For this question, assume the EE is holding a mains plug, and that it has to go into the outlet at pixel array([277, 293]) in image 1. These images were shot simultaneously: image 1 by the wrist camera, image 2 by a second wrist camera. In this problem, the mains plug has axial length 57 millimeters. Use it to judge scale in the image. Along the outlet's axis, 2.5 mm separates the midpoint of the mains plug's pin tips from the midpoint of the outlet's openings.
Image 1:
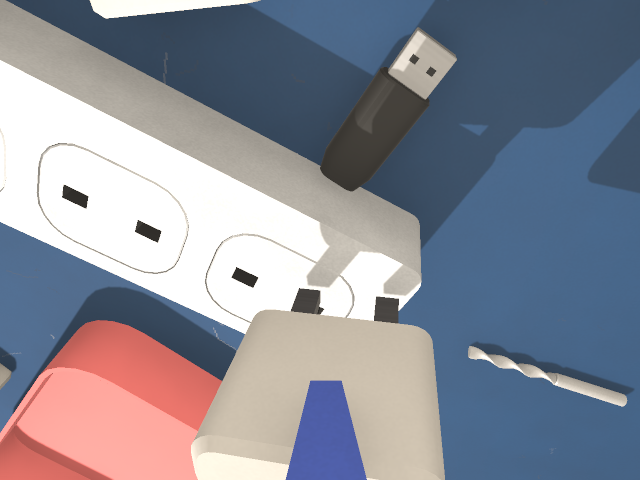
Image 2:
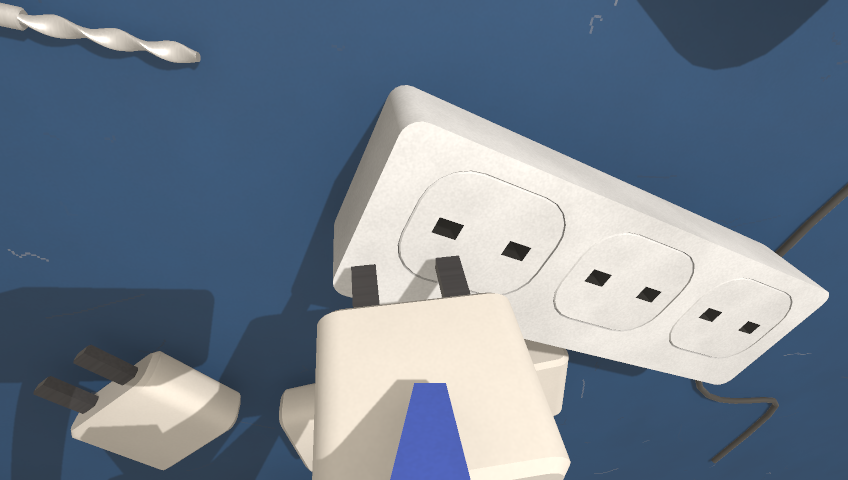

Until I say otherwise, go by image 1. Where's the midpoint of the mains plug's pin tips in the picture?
(348, 298)

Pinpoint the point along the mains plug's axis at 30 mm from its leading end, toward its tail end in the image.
(333, 375)

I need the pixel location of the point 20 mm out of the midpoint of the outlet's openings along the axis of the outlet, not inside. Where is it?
(259, 344)

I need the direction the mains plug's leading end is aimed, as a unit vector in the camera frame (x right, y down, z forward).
[0.17, -0.46, 0.87]

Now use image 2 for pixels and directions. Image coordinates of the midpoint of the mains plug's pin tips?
(405, 264)

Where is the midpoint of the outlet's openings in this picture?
(483, 240)

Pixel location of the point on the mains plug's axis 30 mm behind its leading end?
(422, 364)

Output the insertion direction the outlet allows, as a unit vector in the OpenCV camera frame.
[-0.15, -0.57, 0.81]

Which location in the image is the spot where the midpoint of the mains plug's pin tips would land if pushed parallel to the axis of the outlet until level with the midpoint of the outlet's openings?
(404, 259)

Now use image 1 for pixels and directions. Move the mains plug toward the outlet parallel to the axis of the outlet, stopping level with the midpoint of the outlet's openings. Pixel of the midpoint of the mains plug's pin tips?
(349, 292)

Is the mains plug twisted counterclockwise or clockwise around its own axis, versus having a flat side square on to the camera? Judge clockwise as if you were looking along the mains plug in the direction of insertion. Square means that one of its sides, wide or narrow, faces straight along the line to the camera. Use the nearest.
counterclockwise

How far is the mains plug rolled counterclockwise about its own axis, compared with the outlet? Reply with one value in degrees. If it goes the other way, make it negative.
27

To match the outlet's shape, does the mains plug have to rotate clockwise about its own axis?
yes

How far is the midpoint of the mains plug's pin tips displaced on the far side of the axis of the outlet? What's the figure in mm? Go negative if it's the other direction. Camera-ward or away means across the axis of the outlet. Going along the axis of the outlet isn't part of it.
-8

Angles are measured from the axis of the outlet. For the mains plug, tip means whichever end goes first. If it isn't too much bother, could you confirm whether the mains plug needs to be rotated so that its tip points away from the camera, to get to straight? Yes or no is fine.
No

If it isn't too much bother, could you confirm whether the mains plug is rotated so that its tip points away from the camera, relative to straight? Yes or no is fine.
Yes
